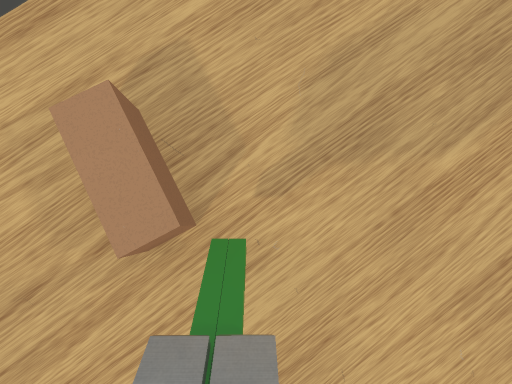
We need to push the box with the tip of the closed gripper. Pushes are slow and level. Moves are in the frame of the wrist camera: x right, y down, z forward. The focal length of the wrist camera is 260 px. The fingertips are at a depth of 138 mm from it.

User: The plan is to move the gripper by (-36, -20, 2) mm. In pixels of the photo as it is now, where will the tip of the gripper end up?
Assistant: (163, 206)

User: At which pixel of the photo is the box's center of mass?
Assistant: (129, 172)

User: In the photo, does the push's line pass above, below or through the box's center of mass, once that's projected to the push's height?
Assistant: Below it

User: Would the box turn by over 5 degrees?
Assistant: Yes.

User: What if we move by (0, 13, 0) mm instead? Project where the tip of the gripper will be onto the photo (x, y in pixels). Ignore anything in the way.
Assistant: (229, 268)

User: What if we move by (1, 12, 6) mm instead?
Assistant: (232, 262)
